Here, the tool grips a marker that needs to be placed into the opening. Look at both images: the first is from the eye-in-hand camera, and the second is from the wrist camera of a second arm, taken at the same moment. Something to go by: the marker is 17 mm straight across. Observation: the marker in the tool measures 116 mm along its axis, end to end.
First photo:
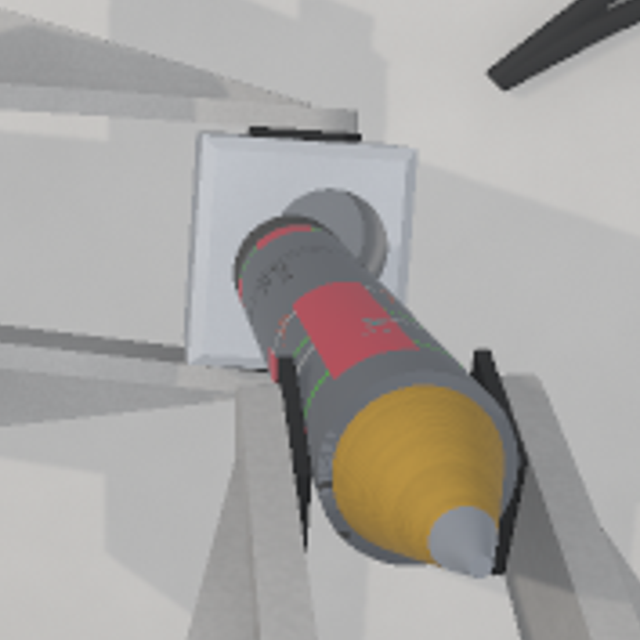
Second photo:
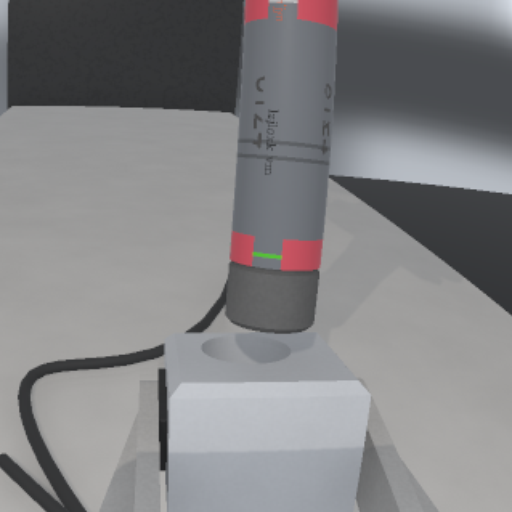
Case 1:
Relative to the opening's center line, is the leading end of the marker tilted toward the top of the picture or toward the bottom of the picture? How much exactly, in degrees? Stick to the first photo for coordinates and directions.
up, 3 deg
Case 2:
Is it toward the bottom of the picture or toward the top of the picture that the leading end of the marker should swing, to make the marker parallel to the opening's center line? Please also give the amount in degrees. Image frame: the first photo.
down, 3 deg
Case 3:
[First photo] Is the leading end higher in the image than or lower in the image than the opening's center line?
lower
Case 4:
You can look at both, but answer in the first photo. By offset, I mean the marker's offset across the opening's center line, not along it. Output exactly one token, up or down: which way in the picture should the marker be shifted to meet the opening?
up
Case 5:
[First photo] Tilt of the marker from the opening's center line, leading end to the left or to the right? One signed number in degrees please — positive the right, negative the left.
-1
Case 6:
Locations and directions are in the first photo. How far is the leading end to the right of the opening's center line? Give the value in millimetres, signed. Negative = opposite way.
-7
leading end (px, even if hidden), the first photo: (289, 270)
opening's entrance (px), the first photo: (329, 248)
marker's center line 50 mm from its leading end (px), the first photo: (339, 347)
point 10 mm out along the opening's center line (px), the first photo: (338, 255)
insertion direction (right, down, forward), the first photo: [-0.02, -0.10, 0.99]
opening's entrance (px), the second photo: (246, 348)
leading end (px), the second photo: (269, 322)
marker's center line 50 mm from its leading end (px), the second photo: (289, 54)
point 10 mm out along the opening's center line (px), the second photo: (248, 300)
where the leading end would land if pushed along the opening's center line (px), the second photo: (266, 359)
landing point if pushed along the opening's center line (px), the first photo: (284, 264)
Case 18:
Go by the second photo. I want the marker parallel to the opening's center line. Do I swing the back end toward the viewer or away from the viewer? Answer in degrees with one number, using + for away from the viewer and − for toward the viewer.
-1
